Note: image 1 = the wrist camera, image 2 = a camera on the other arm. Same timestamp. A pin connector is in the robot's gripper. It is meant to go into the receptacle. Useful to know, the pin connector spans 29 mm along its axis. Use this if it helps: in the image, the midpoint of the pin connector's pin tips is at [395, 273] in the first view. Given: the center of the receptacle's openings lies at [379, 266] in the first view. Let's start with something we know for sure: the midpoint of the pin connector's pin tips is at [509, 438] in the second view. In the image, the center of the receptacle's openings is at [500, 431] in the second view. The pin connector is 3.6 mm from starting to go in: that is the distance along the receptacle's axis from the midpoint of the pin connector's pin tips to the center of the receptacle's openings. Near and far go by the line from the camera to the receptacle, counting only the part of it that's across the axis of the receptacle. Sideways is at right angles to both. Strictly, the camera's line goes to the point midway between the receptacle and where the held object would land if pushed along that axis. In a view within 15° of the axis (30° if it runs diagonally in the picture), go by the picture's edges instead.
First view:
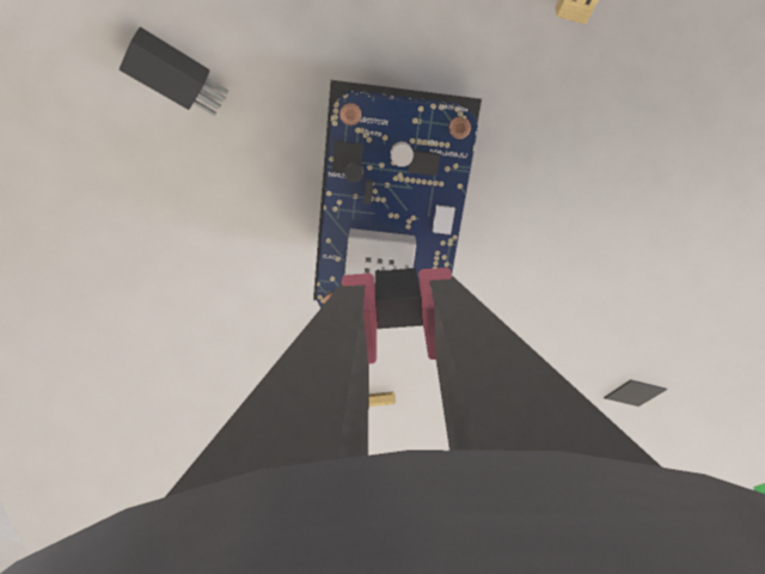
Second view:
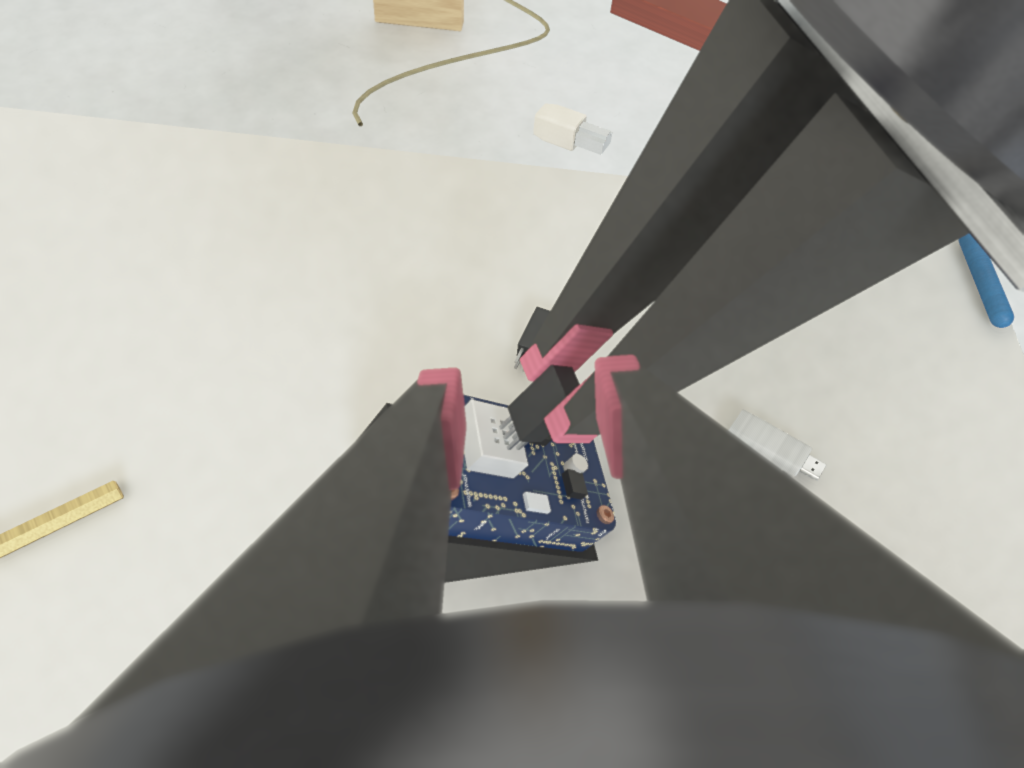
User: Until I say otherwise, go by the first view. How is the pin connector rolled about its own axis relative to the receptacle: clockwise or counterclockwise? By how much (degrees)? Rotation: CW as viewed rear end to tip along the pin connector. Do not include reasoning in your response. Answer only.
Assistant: 11 degrees counterclockwise

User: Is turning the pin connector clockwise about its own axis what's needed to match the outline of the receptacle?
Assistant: yes

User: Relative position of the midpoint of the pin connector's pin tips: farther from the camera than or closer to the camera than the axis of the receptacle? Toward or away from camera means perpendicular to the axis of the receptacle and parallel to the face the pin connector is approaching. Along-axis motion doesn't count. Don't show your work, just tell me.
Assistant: farther

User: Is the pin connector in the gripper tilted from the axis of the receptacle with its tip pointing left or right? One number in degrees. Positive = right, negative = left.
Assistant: -1

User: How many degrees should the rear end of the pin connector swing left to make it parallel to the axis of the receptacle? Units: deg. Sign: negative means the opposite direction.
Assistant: +1
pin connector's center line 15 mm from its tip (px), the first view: [397, 292]
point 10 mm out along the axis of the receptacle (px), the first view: [379, 278]
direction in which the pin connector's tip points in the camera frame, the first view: [-0.01, -0.37, 0.93]
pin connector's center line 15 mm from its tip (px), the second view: [539, 410]
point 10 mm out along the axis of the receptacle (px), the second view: [518, 413]
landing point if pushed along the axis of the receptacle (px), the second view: [502, 444]
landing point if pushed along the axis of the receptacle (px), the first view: [394, 268]

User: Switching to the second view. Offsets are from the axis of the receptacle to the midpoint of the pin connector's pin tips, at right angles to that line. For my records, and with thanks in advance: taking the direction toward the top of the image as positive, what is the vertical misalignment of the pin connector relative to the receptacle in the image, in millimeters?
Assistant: -3 mm

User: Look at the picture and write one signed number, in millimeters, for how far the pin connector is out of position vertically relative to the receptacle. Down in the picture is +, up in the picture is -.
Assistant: +3 mm
